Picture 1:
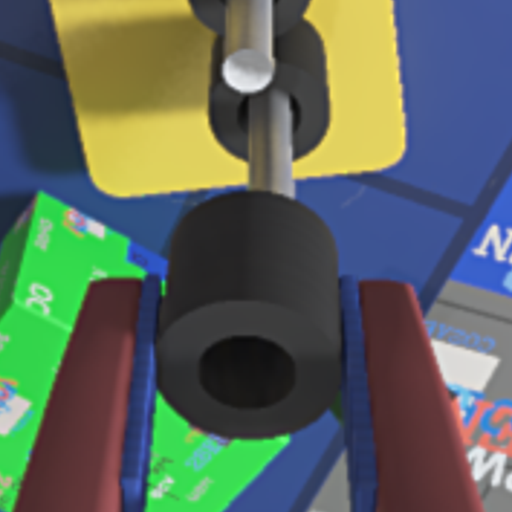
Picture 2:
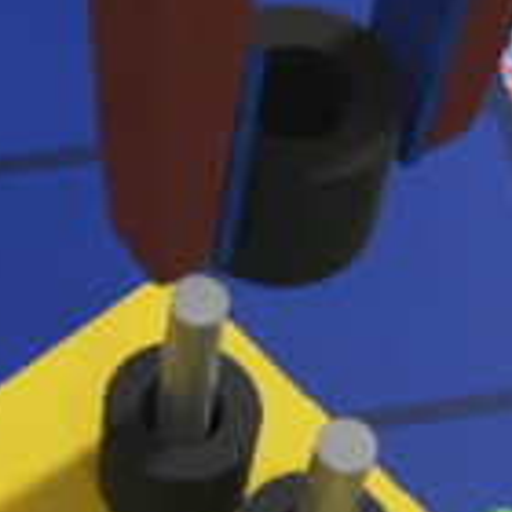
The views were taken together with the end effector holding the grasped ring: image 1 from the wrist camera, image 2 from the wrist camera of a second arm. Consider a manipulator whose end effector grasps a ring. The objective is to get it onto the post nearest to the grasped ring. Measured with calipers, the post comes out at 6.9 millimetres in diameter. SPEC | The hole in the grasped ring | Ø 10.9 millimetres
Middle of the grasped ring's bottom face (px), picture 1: (253, 256)
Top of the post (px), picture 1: (248, 70)
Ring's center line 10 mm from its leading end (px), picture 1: (250, 315)
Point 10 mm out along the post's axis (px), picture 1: (247, 110)
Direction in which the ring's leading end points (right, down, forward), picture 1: [0.05, -0.44, 0.90]
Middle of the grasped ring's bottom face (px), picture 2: (275, 202)
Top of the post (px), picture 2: (199, 300)
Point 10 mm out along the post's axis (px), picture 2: (206, 252)
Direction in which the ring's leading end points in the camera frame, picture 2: [-0.01, 0.48, 0.88]
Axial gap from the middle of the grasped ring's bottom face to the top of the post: 28.9 mm
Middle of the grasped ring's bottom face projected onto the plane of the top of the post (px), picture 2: (246, 350)
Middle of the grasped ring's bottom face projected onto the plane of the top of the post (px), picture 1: (254, 121)
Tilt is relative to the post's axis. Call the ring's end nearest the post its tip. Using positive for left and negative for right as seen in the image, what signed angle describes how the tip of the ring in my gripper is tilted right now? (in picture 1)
-2.1°
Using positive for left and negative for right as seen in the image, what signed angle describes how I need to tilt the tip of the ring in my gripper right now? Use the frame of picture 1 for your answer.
2.1°
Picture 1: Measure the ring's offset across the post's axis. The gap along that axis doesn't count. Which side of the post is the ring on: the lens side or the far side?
the far side
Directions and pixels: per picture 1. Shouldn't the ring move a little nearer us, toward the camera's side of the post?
Yes
